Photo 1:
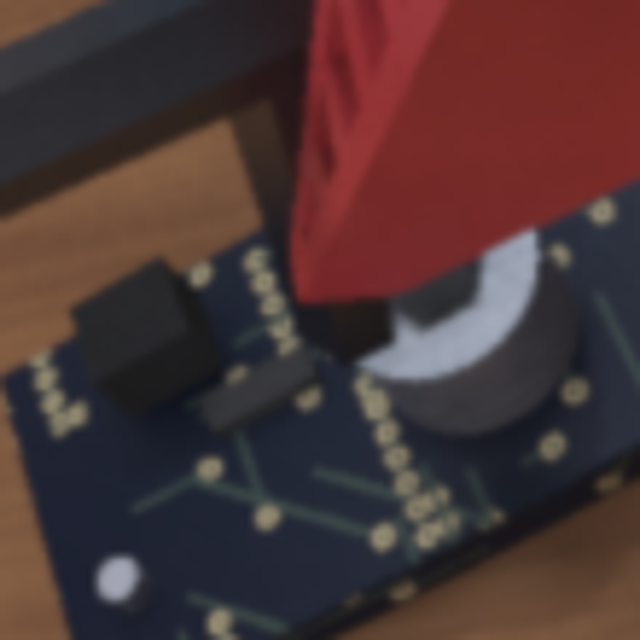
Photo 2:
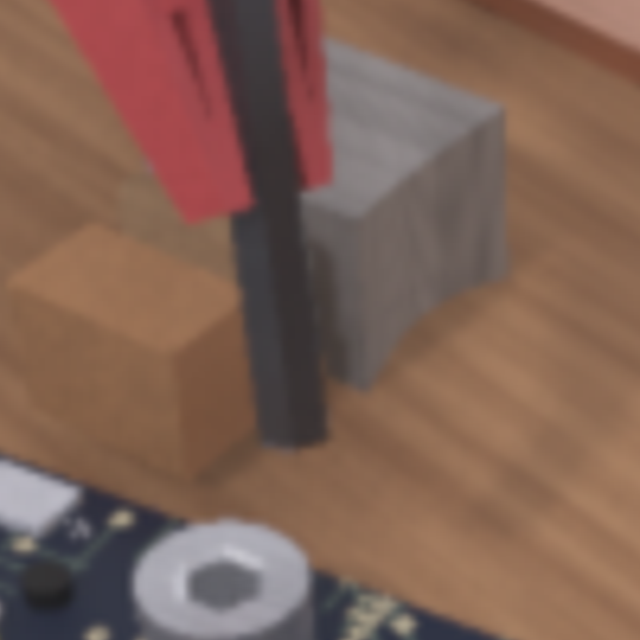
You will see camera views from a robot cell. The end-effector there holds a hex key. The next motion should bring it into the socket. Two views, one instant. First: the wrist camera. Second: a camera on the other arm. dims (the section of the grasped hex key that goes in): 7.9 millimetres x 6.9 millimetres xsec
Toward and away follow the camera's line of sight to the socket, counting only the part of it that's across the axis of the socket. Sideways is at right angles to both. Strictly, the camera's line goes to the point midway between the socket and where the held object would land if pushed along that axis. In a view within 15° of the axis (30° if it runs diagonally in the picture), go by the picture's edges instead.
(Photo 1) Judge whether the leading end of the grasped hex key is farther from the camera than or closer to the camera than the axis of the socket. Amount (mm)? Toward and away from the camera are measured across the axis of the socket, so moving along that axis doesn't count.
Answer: 7.6 mm closer

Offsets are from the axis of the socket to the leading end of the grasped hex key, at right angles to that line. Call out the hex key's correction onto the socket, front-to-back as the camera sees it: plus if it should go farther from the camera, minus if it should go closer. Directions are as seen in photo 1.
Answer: +7.6 mm

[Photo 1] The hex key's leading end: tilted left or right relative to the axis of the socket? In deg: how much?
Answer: 9° left

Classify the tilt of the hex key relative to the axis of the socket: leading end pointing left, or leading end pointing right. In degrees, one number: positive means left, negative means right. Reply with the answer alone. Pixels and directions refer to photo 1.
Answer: 9

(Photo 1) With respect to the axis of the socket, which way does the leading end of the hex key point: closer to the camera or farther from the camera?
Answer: Farther

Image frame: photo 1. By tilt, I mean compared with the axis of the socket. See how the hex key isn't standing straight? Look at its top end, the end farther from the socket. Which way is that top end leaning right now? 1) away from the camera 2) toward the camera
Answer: 2

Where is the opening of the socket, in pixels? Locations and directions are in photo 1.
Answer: (430, 276)

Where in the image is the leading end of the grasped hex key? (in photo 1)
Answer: (351, 316)

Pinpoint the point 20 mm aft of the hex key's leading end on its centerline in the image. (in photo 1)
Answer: (326, 215)

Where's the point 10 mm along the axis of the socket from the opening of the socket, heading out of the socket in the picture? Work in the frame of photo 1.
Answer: (381, 215)

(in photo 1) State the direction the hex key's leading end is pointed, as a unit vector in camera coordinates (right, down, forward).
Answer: [0.27, 0.37, 0.89]

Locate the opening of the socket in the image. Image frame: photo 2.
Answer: (221, 578)

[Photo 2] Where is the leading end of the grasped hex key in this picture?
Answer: (296, 440)

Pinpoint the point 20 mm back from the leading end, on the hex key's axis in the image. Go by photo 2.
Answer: (269, 240)

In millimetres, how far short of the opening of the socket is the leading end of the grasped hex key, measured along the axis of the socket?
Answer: 13.2 mm

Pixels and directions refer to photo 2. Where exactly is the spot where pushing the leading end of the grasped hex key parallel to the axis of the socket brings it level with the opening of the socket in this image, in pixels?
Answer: (305, 542)

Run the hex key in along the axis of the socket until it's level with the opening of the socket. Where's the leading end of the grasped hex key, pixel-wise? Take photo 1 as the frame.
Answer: (419, 393)
